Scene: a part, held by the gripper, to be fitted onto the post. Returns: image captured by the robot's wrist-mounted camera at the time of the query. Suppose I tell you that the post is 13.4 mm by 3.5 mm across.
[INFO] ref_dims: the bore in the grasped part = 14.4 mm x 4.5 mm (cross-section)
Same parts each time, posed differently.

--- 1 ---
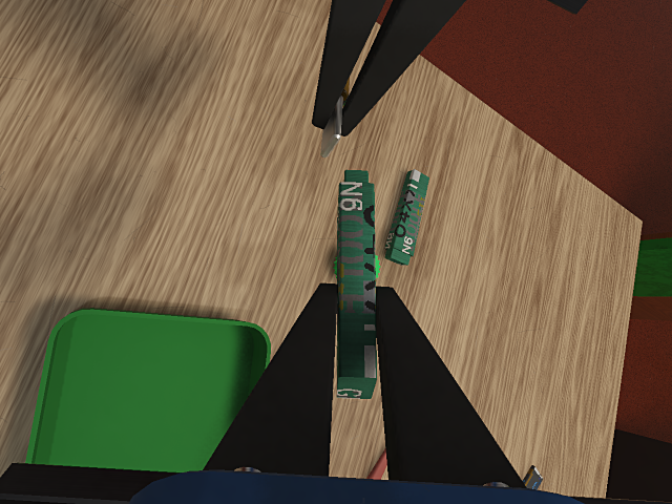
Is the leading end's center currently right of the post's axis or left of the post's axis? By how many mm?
right, 10.6 mm

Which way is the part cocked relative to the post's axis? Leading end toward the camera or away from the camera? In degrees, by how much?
away, 1.0°

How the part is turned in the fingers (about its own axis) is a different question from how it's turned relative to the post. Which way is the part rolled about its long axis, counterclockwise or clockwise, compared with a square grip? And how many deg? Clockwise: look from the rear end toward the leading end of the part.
0.0°

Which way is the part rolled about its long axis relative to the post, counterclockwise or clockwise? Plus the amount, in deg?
counterclockwise, 26.1°

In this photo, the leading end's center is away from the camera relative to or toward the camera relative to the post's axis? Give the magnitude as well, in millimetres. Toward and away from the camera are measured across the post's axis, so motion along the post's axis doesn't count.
away, 5.8 mm

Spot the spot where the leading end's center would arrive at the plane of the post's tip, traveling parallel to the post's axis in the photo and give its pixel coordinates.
(355, 160)

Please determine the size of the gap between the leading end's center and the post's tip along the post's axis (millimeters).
15.2 mm

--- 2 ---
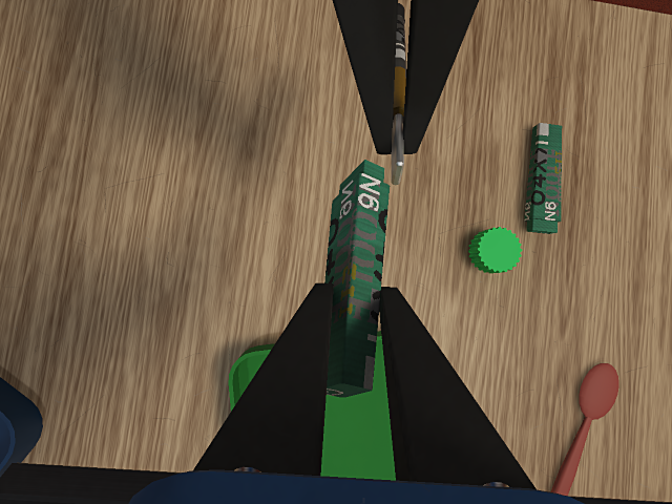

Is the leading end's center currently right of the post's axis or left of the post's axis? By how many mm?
left, 13.6 mm

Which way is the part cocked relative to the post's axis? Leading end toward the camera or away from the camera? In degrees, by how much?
toward, 0.6°

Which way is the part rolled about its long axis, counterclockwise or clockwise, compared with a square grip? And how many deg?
clockwise, 27.3°

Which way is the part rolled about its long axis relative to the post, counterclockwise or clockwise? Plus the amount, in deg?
clockwise, 27.3°

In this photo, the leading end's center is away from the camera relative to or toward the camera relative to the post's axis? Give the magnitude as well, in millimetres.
toward, 3.0 mm

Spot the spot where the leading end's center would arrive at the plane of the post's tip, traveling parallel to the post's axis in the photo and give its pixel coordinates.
(361, 170)

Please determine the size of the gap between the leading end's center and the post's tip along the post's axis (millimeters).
2.8 mm

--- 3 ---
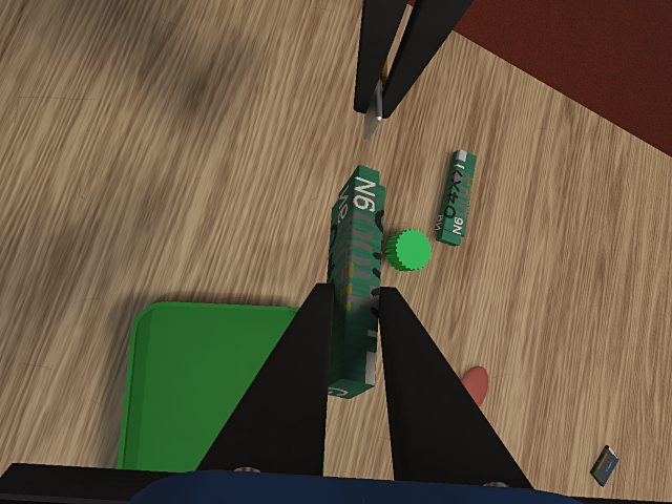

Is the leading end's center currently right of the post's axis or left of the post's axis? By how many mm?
left, 4.8 mm

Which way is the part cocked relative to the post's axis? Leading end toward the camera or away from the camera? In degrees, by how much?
toward, 1.1°

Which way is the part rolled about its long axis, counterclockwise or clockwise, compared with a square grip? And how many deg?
clockwise, 21.8°

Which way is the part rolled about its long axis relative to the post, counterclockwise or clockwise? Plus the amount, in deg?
clockwise, 3.5°

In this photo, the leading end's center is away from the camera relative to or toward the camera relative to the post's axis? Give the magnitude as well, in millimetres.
away, 2.0 mm

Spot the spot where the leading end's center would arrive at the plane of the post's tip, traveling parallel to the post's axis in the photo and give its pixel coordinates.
(360, 133)

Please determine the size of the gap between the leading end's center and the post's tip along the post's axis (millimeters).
27.9 mm

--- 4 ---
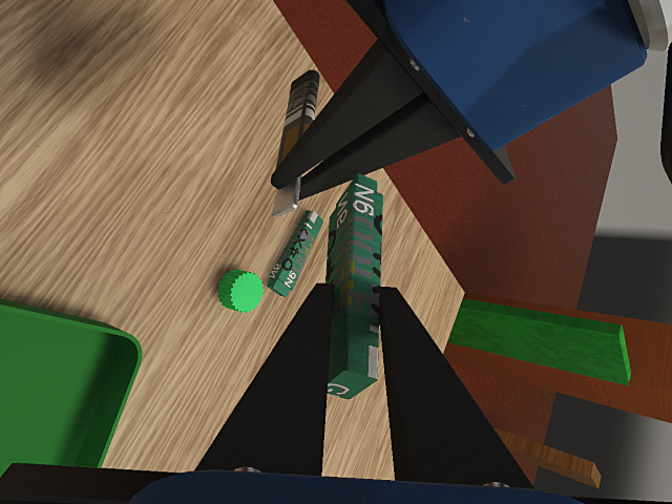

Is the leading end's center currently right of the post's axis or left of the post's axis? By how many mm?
right, 28.3 mm

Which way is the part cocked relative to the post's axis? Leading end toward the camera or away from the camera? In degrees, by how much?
away, 3.4°

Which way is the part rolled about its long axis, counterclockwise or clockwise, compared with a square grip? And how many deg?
clockwise, 24.1°

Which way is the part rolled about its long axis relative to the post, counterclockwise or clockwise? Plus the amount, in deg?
counterclockwise, 27.2°

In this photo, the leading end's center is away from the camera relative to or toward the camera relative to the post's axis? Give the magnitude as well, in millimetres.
toward, 19.0 mm

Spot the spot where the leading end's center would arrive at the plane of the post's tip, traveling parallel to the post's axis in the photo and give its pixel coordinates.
(356, 188)

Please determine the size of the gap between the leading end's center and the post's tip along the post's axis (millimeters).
2.2 mm

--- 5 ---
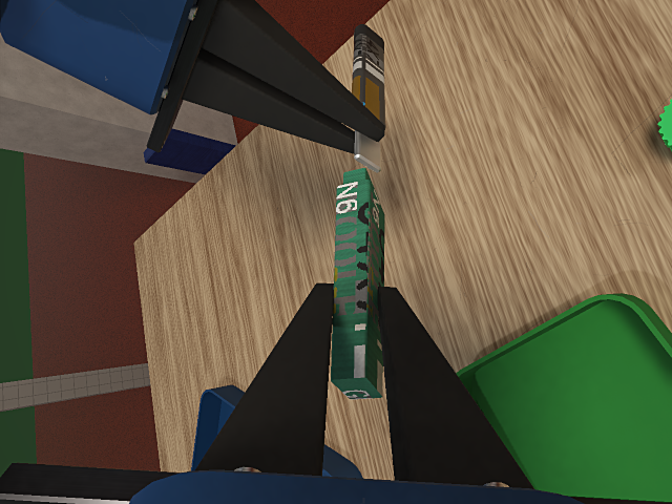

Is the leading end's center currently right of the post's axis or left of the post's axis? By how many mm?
left, 2.1 mm

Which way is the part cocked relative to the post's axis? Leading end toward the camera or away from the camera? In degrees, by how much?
0.0°

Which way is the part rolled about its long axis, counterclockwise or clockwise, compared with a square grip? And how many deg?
counterclockwise, 21.9°

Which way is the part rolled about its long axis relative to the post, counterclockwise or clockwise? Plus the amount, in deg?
clockwise, 32.0°

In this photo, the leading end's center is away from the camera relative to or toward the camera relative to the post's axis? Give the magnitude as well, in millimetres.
toward, 1.8 mm

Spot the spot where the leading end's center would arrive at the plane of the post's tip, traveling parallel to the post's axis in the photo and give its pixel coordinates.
(362, 161)

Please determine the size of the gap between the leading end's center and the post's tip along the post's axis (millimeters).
13.6 mm

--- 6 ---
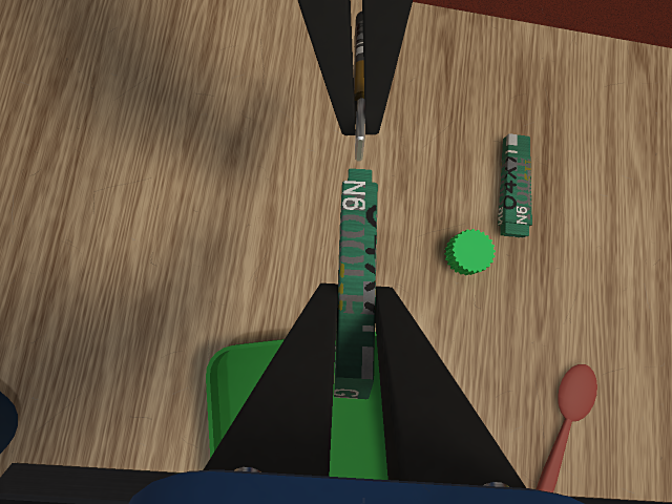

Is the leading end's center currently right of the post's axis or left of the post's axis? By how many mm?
0.0 mm

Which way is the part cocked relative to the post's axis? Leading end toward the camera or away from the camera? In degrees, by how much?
0.0°

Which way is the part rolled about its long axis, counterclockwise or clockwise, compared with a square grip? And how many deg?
0.0°

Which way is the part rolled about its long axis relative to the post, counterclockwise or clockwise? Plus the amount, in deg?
0.0°

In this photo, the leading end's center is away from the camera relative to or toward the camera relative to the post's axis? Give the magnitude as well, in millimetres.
0.0 mm

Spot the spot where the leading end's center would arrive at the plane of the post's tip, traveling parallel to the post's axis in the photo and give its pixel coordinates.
(359, 150)

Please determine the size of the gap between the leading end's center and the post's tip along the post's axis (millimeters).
20.1 mm

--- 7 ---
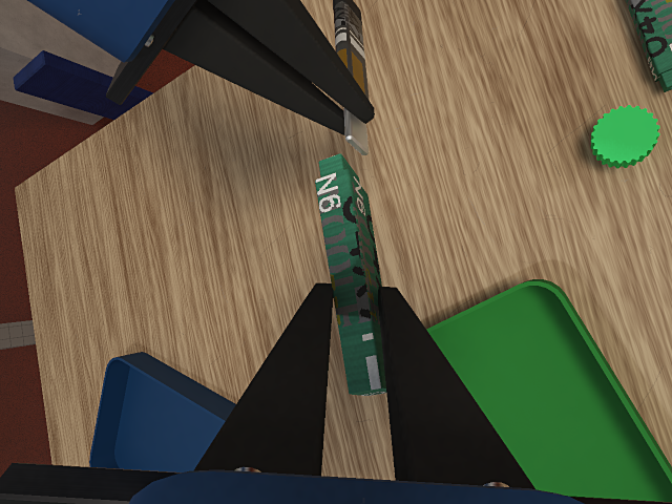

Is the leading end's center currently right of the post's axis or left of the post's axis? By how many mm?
left, 7.3 mm

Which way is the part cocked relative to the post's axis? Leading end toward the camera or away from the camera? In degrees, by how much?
toward, 7.5°

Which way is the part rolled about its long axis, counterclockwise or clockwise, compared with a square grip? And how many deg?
counterclockwise, 23.9°

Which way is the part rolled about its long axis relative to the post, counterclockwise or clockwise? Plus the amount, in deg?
clockwise, 15.2°

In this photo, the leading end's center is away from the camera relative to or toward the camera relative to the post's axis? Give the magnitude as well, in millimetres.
toward, 7.5 mm

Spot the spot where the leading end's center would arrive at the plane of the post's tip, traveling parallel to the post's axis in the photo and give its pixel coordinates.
(338, 135)

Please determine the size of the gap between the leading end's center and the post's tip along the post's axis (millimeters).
17.4 mm
